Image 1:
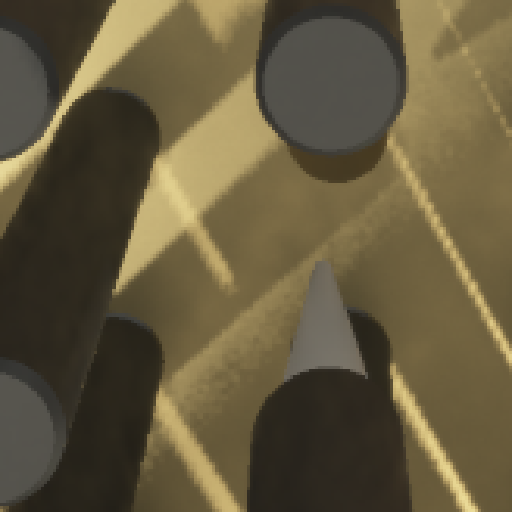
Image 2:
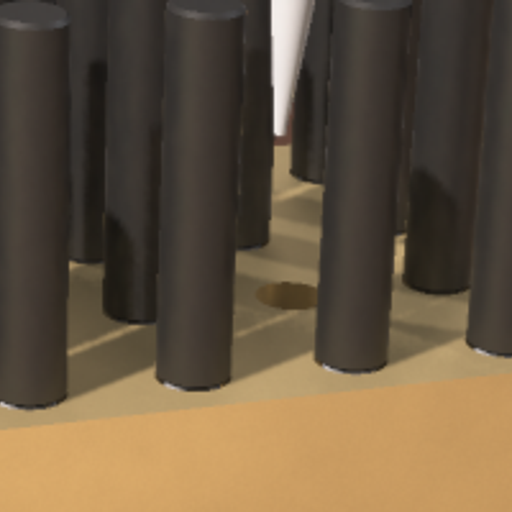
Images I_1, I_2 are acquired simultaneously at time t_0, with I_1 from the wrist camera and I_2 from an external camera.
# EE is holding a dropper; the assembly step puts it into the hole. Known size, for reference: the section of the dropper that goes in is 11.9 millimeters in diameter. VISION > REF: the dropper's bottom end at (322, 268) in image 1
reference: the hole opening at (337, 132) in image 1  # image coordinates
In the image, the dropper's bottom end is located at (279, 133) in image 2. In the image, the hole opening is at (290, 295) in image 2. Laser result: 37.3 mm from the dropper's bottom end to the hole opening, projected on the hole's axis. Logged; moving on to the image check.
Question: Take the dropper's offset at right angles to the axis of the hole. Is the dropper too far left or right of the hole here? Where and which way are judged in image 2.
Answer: left
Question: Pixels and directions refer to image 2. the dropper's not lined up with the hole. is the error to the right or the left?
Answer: to the left
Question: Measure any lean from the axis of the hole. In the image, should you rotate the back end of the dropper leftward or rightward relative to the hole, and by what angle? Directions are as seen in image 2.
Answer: Leftward, 3°
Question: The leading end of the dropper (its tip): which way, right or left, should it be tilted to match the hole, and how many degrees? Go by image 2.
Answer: Right, 3°
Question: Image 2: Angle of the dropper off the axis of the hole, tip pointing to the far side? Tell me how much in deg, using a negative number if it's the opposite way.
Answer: 0
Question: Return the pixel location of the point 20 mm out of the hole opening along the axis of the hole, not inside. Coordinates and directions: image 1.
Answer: (337, 185)
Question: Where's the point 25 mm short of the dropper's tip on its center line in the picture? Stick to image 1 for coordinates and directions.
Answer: (325, 363)
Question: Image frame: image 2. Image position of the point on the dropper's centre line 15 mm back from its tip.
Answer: (286, 67)
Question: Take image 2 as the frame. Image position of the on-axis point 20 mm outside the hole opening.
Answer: (295, 211)
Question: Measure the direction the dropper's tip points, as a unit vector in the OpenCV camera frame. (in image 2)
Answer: [-0.12, 0.87, 0.48]
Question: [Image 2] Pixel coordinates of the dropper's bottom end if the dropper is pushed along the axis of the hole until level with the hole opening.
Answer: (272, 294)
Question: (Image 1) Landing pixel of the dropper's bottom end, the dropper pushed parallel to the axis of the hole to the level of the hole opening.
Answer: (325, 156)
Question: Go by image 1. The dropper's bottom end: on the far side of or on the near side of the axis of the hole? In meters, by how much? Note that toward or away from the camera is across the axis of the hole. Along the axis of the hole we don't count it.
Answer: Far side, 0.004 m
